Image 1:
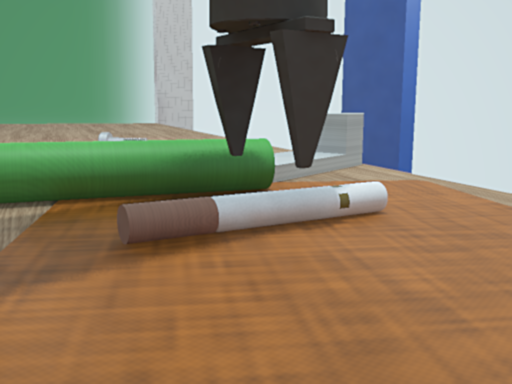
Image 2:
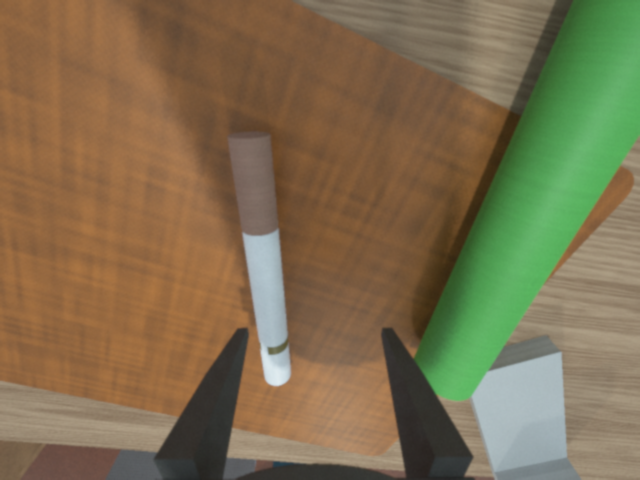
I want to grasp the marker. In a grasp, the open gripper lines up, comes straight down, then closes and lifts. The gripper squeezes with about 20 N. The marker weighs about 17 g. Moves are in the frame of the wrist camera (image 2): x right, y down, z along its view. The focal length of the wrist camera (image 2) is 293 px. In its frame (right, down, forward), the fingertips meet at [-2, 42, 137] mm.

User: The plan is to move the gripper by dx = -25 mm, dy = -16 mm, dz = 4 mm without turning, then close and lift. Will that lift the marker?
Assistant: No.

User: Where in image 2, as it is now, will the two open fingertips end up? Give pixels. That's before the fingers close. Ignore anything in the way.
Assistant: [198, 294] and [327, 294]

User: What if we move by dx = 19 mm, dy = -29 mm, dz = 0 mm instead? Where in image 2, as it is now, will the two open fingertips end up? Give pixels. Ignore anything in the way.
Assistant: [289, 269] and [422, 269]

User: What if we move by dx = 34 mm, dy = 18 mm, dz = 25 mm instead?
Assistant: [321, 350] and [433, 349]
